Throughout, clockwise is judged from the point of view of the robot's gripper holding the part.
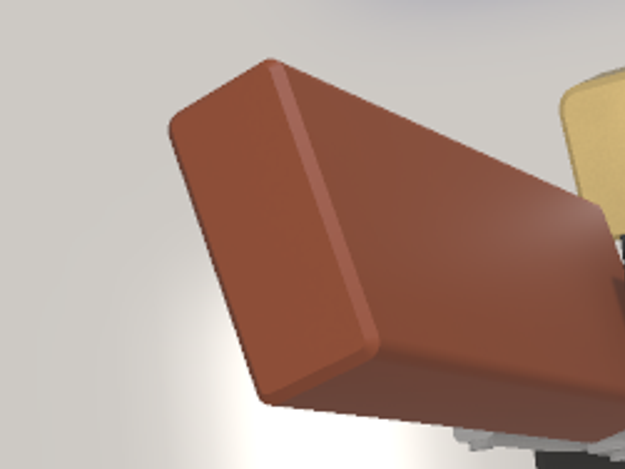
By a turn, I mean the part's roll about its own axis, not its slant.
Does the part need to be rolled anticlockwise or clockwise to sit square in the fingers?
Anticlockwise
